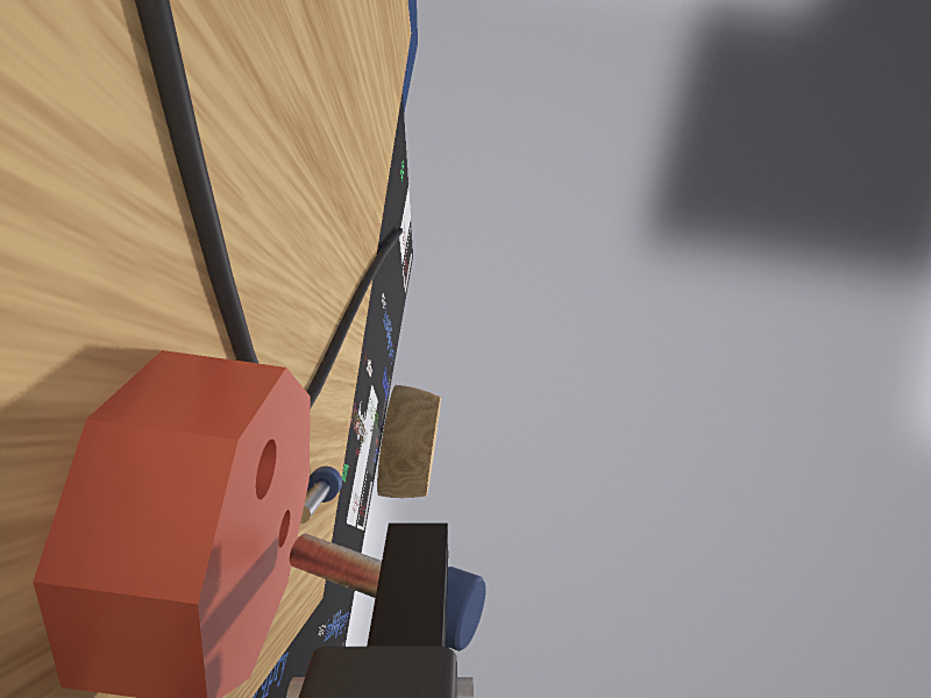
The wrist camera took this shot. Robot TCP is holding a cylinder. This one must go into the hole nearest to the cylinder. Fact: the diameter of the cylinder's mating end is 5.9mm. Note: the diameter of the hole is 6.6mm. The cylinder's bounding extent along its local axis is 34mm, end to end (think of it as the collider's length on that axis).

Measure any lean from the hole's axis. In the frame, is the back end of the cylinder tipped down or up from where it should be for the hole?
down
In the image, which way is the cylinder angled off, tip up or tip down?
Tip up
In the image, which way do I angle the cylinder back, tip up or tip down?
Tip down
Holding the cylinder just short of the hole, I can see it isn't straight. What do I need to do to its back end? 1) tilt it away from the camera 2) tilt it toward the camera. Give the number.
1
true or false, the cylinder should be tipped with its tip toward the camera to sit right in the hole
true
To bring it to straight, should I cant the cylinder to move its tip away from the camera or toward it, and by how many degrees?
Tip toward the camera, 20°
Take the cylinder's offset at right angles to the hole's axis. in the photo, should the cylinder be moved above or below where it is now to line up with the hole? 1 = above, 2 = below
1
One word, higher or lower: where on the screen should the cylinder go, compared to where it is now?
higher
